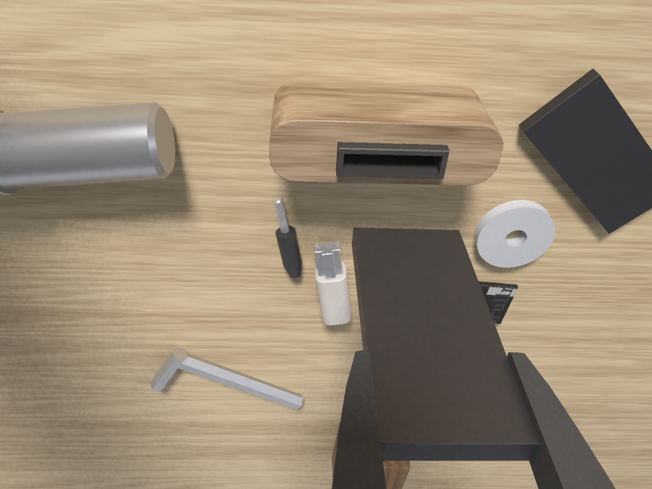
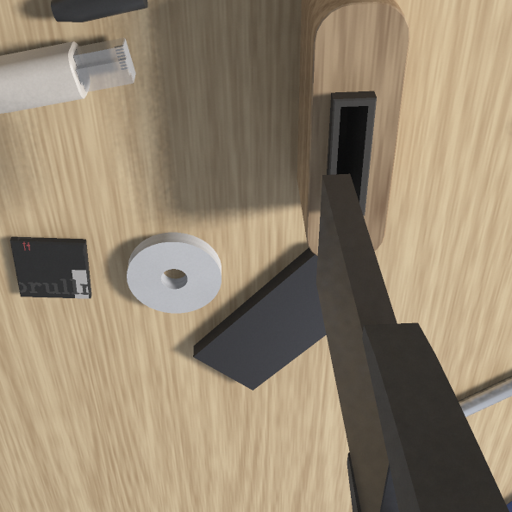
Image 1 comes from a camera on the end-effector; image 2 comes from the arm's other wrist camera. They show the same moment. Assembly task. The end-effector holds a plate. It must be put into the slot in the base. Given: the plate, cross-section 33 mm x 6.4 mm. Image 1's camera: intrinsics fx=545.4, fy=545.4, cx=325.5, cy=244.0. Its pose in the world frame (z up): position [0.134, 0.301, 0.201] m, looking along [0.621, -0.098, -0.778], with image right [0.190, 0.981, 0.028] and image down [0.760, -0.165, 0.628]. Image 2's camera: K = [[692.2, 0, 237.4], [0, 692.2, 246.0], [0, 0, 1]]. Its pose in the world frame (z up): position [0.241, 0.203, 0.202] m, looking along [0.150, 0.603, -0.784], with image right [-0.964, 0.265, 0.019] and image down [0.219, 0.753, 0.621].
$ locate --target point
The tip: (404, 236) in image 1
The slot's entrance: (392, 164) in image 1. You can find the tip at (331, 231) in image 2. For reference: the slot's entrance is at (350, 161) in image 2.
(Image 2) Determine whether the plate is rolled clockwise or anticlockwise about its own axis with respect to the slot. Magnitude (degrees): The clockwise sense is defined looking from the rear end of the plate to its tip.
0 deg
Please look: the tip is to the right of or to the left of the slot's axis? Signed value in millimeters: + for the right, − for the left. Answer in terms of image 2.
-9
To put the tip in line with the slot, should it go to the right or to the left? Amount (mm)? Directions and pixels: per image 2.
9 mm right
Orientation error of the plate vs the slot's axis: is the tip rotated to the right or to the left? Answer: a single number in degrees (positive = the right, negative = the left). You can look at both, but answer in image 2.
-1
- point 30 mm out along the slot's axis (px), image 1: (404, 215)
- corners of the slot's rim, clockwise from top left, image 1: (344, 153), (442, 156), (439, 174), (342, 172)
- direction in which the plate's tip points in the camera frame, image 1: [-0.03, -0.61, 0.79]
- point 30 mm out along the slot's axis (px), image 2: (368, 226)
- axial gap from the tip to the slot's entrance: 29 mm
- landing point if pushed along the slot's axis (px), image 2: (318, 167)
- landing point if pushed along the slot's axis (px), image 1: (393, 185)
